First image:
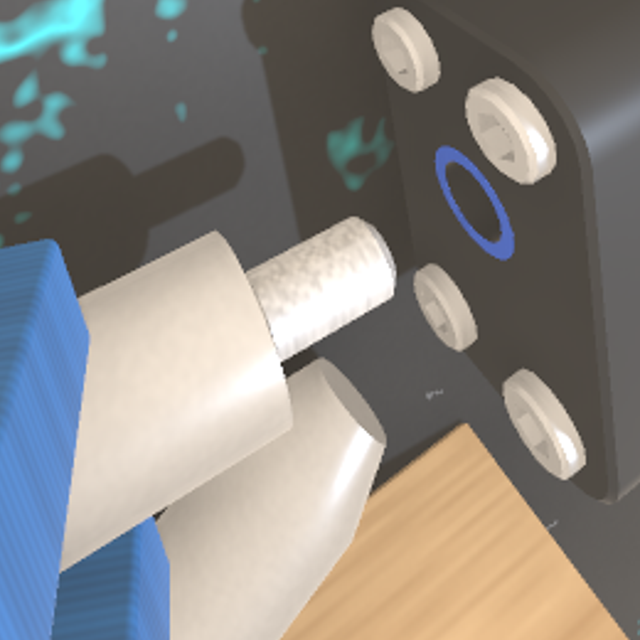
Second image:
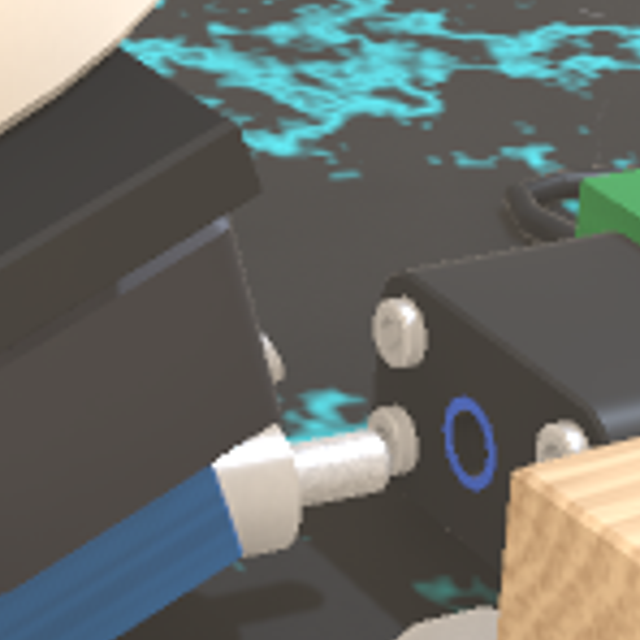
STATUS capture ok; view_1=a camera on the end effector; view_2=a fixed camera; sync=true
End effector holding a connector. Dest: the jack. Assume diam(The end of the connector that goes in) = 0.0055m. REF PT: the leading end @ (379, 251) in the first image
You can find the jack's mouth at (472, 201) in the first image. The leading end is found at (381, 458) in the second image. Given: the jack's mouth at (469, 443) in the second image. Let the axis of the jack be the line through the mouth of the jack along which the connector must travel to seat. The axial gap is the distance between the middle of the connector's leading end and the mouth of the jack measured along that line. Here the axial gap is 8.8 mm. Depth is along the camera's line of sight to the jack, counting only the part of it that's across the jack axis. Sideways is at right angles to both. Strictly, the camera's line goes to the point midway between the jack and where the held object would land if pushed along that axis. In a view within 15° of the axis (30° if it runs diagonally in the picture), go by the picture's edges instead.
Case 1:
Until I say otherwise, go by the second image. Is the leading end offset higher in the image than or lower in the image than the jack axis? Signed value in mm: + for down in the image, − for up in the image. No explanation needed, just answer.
0
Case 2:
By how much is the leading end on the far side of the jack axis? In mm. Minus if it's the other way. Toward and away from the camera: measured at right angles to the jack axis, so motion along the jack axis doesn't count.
0
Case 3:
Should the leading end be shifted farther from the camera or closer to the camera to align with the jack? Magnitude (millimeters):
0 mm
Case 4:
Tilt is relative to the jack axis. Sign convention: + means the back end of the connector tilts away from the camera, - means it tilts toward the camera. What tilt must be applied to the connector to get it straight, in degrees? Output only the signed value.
-2
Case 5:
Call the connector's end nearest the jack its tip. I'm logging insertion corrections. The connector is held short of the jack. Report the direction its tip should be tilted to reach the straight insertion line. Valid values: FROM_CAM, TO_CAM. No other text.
FROM_CAM
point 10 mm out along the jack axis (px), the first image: (367, 264)
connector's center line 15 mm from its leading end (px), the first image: (195, 353)
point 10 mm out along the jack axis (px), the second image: (372, 464)
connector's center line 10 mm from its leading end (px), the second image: (279, 478)
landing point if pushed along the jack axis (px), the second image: (466, 440)
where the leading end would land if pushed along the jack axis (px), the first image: (472, 195)
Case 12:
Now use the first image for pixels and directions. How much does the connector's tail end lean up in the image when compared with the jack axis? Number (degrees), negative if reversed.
+1
